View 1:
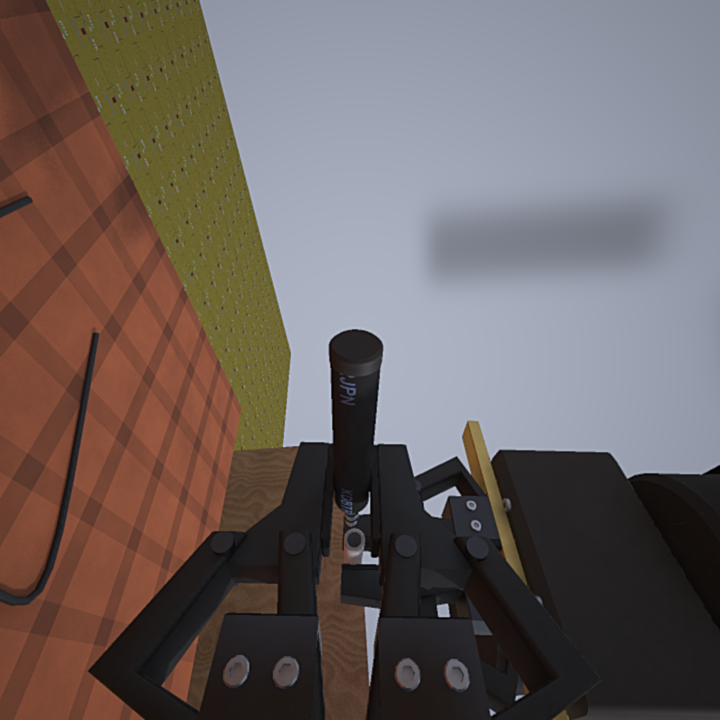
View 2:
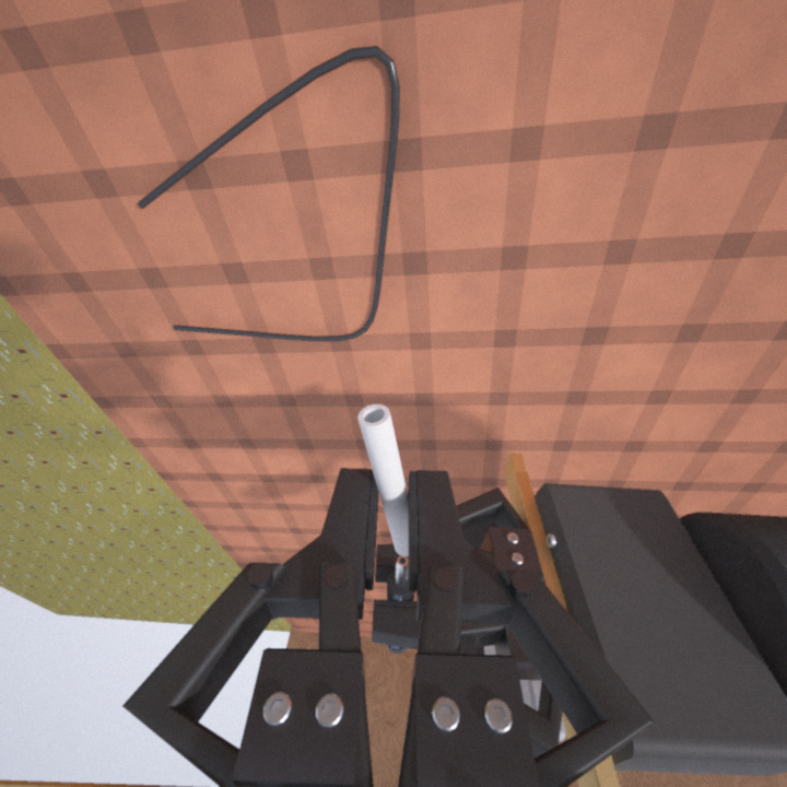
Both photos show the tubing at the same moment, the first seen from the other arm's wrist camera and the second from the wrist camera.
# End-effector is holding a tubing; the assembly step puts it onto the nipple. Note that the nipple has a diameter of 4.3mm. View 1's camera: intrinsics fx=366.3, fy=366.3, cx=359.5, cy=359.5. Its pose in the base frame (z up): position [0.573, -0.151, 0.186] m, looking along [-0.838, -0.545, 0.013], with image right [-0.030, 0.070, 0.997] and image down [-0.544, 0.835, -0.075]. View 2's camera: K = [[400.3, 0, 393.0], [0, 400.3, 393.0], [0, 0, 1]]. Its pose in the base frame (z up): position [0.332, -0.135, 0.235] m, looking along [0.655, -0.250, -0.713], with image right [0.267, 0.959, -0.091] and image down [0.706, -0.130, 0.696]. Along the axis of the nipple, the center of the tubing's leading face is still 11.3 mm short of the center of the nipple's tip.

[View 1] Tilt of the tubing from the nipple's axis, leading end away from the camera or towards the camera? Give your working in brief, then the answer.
Leading end at [354, 539]
30 mm back along its center line: [352, 559]
If it were straight, that would be at [352, 574]
The difference has a component of 14.2 px away from the camera
At about 2.83 px/mm, that's 14.2 / 2.83 = 5.0 mm
Its tail end leans asin(5.0 / 30) = 10° that way, so its leading end points towards the camera
So: Towards
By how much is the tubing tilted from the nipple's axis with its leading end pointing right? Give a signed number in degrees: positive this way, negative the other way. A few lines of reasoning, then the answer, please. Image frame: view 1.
Leading end at [354, 539]
30 mm back along its center line: [352, 559]
If it were straight, that would be at [352, 574]
The difference has a component of 0.6 px left
At about 2.62 px/mm, that's 0.6 / 2.62 = 0.2 mm
Its tail end leans asin(0.2 / 30) = 0° that way
So: 0
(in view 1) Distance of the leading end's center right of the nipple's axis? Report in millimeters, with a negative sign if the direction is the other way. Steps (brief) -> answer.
Leading end at [354, 539], nipple at [351, 520]
Gap along the axis ≈ 11.3 mm
Pushed straight on, it lands at [355, 523]
Its miss has a component of 4.1 px right
Scale that way ≈ 3.29 px/mm
Offset = 4.1 / 3.29 = 1.2 mm
So: 1.2
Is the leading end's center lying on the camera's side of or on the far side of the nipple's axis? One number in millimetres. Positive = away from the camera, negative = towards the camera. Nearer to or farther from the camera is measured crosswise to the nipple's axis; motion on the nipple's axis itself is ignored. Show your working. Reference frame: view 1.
View 1: leading end at [354, 539], nipple at [351, 520]
View 2: leading end at [406, 545], nipple at [402, 560]
Let g be the gap along the axis, d the offset away from view 1's camera, and s the offset to the right in view 1
s ≈ 1.2 mm
In view 1 it looks 5.6 mm out along the axis: 0.43 g - 0.9 d + 0.01 s = 5.6
In view 2 it looks 0.8 mm across the axis (right is positive): -1.0 d + 0.07 s = 0.8
Solving: g = 11.5 mm, d = -0.7 mm
So: -0.7
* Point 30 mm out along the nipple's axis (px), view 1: [350, 560]
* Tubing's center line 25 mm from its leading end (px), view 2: [393, 494]
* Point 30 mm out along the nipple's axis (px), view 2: [406, 505]
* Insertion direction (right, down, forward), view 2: [-0.02, 0.77, 0.64]
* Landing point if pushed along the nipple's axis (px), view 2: [405, 564]
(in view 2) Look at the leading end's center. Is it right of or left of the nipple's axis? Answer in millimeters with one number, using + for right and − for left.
0.8
